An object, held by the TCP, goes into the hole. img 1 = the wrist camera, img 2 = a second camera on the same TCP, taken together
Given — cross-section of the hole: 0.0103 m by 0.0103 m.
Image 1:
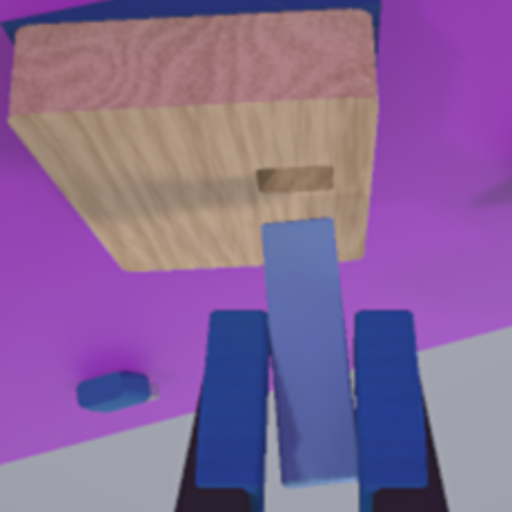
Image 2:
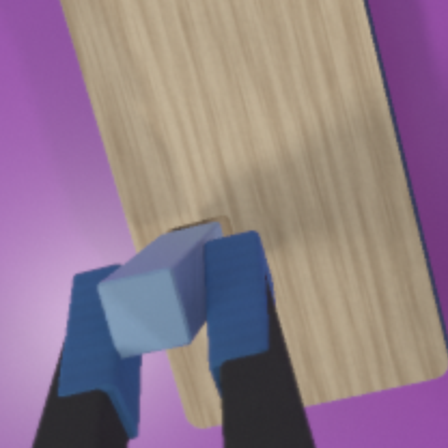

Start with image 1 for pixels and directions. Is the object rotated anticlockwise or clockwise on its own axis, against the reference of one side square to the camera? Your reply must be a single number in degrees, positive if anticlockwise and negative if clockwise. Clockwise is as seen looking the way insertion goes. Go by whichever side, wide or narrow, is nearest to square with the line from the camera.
-1

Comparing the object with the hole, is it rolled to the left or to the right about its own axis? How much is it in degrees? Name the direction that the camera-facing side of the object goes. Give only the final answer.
1° right

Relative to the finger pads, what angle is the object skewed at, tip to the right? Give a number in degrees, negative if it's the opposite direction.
-6

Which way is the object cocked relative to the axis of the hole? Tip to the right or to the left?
left

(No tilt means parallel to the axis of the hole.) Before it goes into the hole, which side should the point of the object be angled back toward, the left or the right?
It should be angled back toward the right.
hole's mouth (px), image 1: (295, 179)
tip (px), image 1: (297, 229)
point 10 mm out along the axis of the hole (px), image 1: (298, 254)
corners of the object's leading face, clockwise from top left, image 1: (260, 222), (333, 215), (332, 235), (263, 242)
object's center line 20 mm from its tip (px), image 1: (312, 388)
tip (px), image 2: (197, 258)
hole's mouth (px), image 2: (204, 254)
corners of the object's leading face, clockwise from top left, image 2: (158, 234), (219, 220), (235, 282), (175, 295)
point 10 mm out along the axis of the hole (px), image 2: (194, 268)
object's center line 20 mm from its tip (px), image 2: (165, 291)
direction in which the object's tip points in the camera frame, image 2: [0.22, -0.27, 0.94]
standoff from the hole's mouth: 6.5 mm
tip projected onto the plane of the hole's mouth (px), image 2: (203, 250)
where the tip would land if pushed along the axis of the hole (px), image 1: (295, 181)
